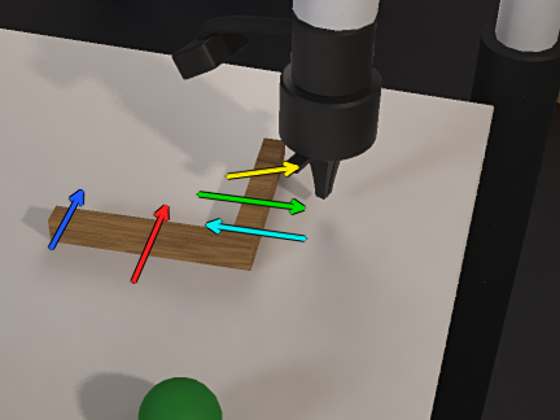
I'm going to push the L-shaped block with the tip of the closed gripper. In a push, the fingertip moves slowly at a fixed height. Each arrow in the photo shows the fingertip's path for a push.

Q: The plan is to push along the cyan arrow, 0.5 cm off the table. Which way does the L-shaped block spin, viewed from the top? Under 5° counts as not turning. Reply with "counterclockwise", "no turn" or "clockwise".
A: no turn
